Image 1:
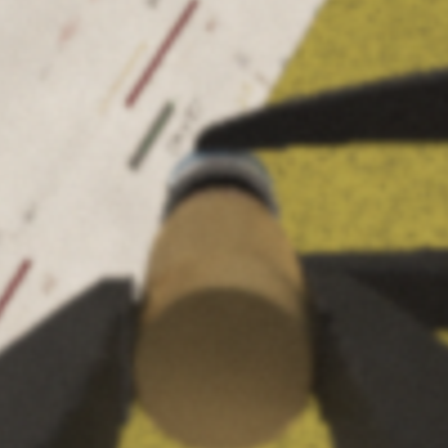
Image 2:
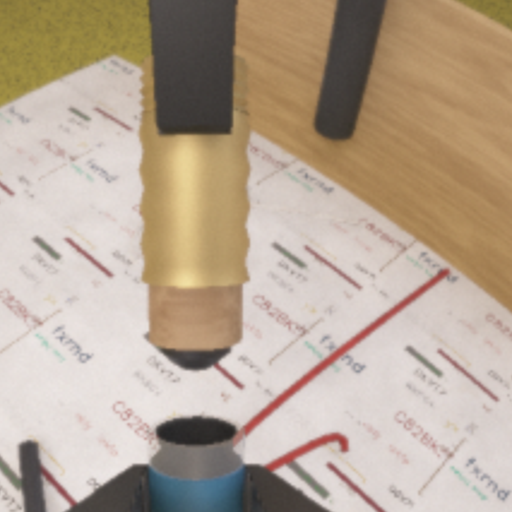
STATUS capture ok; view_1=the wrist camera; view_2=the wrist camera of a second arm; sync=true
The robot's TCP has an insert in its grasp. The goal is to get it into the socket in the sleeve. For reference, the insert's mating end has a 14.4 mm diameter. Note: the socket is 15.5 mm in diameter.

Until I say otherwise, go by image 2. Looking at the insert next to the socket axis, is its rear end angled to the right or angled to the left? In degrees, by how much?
0°

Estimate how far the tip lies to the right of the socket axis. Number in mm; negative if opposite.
0
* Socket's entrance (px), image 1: [220, 222]
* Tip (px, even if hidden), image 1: [220, 240]
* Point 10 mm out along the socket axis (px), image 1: [220, 235]
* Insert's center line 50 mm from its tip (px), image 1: [222, 340]
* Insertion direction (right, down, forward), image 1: [-0.01, -0.22, 0.98]
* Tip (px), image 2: [195, 366]
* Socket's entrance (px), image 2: [196, 430]
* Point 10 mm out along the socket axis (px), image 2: [195, 383]
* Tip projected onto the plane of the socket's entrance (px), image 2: [196, 430]
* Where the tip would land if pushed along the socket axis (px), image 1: [220, 222]
